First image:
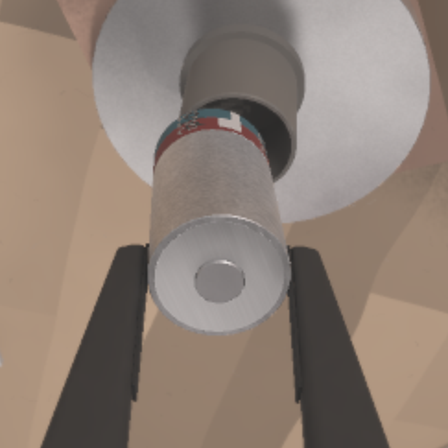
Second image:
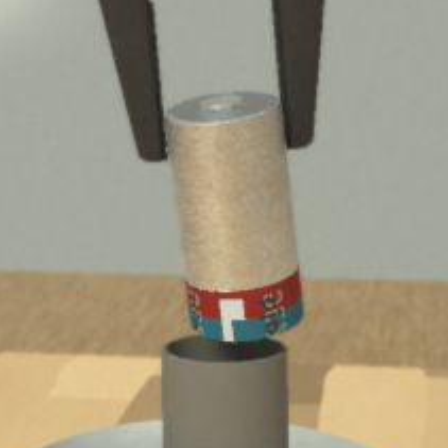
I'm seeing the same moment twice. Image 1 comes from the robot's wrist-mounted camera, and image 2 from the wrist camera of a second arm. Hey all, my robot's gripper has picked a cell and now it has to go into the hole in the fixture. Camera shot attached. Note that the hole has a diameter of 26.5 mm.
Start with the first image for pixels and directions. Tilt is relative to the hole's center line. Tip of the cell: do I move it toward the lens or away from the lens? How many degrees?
Toward the lens, 11°
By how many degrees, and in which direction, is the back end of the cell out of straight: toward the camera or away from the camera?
11°, toward the camera
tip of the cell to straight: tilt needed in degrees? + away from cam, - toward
-11°
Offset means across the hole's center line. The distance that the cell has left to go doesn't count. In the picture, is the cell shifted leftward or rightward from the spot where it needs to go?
It's shifted leftward.
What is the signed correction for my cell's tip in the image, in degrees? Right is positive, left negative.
6°
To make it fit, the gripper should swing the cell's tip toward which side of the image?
Right
